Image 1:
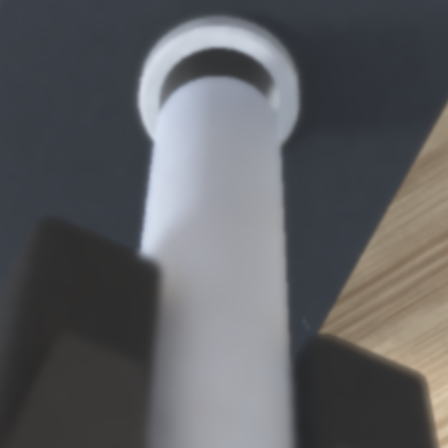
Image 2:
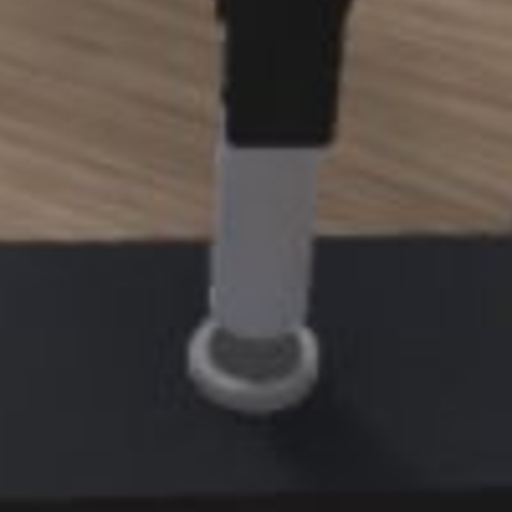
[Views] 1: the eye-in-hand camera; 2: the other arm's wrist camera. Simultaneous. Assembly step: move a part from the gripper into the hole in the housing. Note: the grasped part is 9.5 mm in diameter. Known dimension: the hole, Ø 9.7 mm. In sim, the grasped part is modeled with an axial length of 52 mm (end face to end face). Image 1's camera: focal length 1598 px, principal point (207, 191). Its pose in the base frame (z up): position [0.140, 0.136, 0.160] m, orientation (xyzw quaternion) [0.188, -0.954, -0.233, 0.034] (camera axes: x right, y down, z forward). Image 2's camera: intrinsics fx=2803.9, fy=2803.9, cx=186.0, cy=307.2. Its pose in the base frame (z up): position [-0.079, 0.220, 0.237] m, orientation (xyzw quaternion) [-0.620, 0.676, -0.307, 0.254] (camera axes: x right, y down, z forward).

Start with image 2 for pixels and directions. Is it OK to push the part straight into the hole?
Yes. It's lined up and straight, so guide it straight in.
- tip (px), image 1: (217, 133)
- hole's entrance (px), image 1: (219, 102)
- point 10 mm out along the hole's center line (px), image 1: (216, 156)
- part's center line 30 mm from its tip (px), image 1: (209, 343)
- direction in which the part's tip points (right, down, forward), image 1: [0.02, -0.46, 0.89]
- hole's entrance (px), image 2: (254, 349)
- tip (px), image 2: (258, 306)
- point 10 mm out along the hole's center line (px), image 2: (260, 275)
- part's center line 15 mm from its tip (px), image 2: (266, 191)
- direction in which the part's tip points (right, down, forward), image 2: [-0.04, 0.73, 0.68]
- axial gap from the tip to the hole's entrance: 6 mm
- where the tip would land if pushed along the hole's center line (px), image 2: (255, 349)
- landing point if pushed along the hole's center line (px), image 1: (219, 102)

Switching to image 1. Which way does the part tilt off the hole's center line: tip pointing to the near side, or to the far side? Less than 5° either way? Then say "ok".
ok
